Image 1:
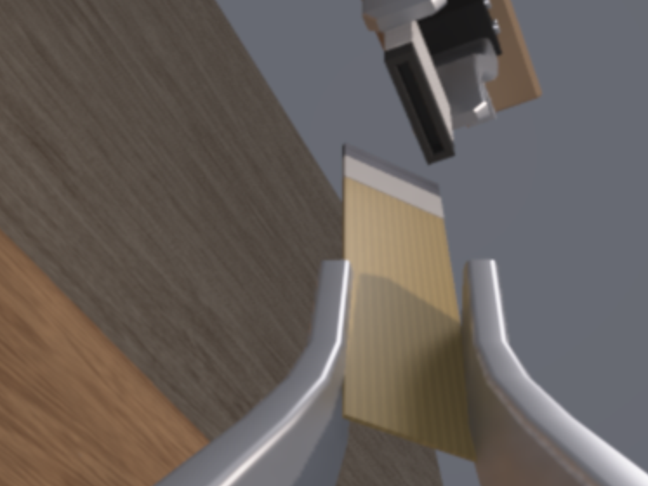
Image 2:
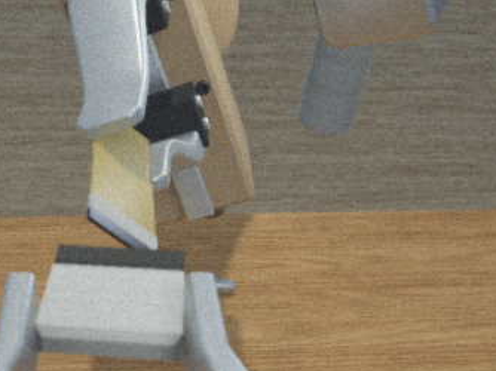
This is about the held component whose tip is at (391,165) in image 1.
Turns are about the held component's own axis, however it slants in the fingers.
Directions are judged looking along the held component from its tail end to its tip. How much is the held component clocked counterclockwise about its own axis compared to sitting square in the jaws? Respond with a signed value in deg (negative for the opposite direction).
-30
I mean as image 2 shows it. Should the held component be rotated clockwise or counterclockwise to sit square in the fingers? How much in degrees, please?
30° clockwise
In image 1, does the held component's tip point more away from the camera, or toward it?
Away
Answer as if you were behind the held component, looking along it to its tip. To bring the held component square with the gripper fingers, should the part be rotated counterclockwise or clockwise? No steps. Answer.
Counterclockwise
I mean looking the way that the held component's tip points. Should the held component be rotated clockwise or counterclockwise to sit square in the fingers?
Counterclockwise
